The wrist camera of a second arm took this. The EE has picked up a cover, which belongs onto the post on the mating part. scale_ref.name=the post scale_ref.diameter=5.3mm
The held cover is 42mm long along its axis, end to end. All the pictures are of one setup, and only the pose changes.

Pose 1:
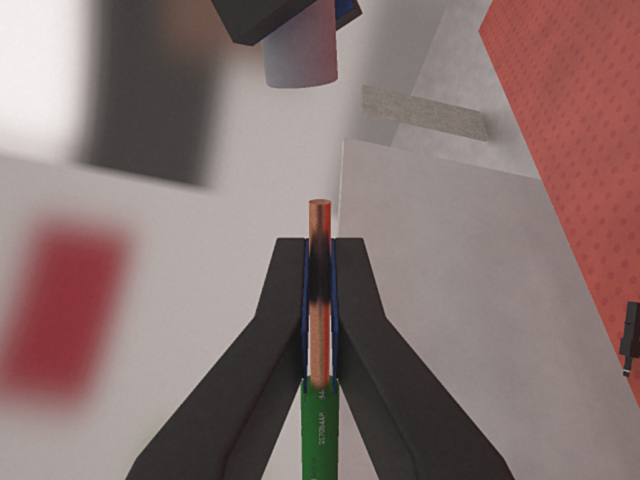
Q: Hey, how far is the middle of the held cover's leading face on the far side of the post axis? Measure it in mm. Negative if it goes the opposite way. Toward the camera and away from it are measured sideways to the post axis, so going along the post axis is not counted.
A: 1.4
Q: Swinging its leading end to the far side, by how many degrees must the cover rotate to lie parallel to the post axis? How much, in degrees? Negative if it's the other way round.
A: -10
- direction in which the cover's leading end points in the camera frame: [0.07, 0.87, 0.49]

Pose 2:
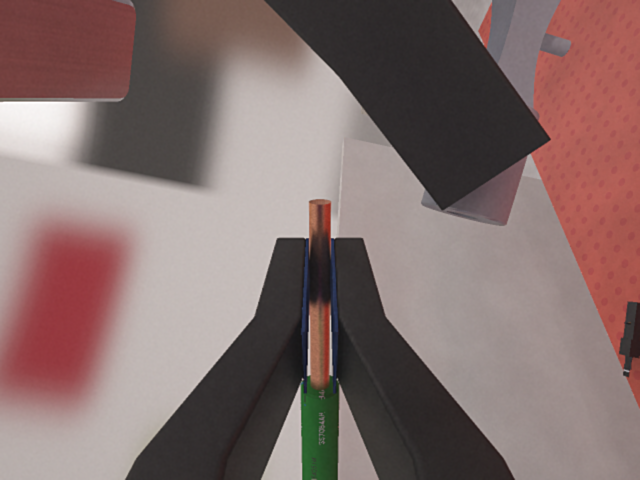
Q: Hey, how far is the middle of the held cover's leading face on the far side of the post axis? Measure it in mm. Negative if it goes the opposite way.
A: -17.2
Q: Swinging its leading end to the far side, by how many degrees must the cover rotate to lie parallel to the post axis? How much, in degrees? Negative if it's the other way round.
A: 17
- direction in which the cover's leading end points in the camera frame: [-0.26, 0.96, 0.07]

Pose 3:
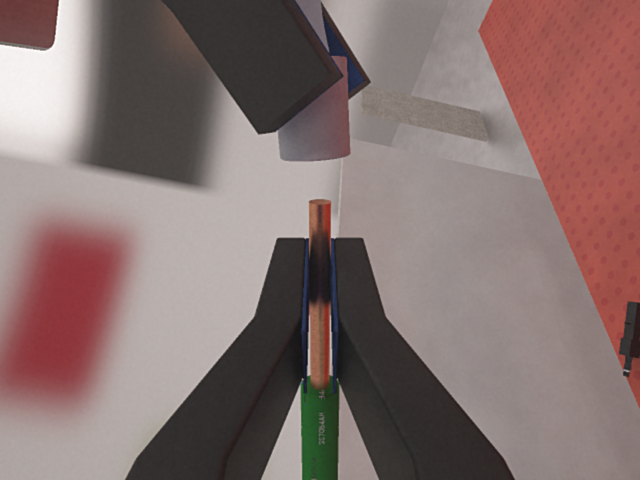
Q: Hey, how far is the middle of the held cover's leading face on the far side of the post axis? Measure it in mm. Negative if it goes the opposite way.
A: -2.4
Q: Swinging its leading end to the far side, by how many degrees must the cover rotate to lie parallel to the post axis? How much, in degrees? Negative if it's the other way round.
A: 1
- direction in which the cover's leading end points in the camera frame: [0.06, 0.95, 0.32]

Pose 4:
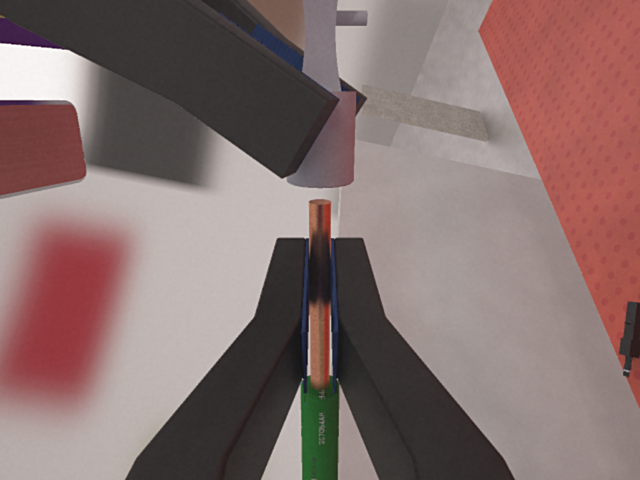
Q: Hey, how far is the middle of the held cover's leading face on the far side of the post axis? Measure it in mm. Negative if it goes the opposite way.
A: 0.1
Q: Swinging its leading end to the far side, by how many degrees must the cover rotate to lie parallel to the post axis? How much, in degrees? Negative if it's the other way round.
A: 0
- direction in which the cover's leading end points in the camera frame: [0.00, 0.94, 0.33]

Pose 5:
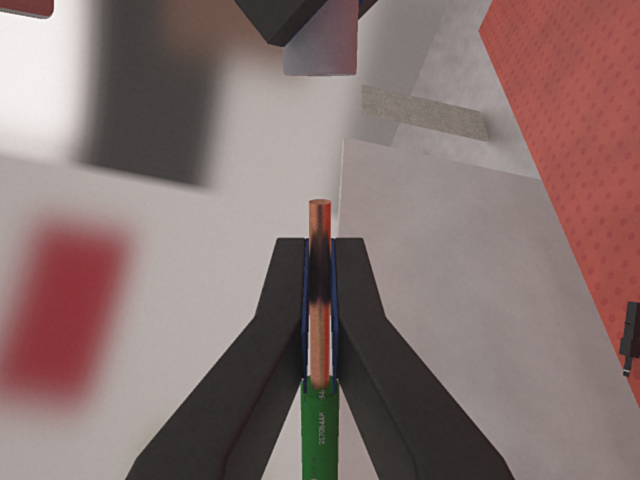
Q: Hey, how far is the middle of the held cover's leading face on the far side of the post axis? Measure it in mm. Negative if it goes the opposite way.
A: 0.0
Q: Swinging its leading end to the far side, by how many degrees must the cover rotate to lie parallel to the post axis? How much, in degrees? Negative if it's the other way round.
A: 0
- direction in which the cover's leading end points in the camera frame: [0.00, 0.94, 0.33]

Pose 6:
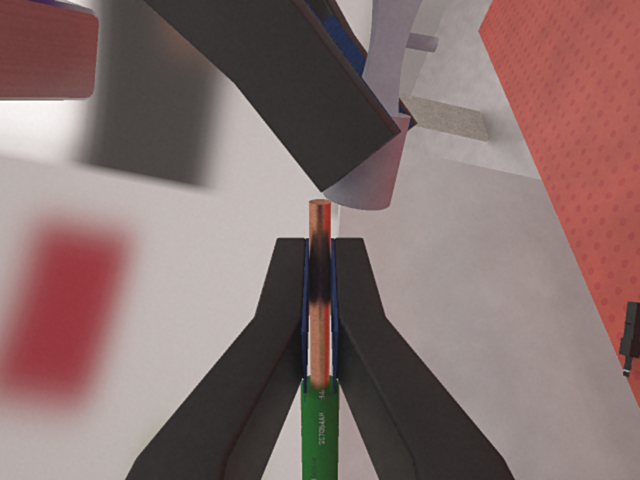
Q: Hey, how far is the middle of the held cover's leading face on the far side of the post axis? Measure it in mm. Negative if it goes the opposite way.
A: -2.5
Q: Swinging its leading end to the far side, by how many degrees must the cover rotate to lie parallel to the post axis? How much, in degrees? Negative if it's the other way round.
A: -3
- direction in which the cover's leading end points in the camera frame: [-0.16, 0.91, 0.38]

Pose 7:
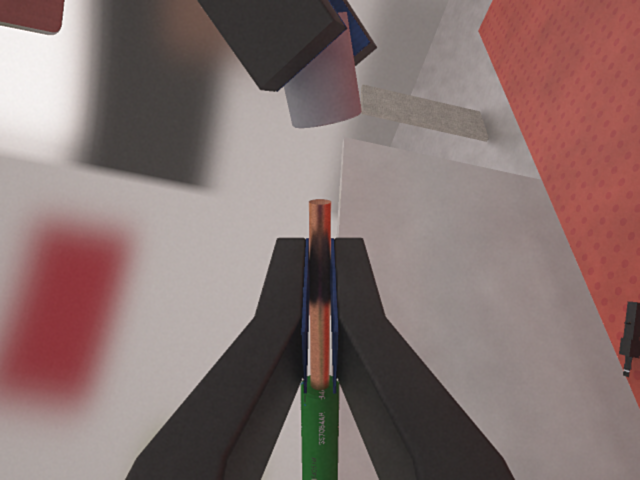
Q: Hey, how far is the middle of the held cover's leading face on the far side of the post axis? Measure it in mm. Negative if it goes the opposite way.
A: 0.1
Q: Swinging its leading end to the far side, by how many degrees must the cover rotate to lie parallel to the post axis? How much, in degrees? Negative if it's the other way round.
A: -5
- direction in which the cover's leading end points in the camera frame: [0.20, 0.89, 0.41]
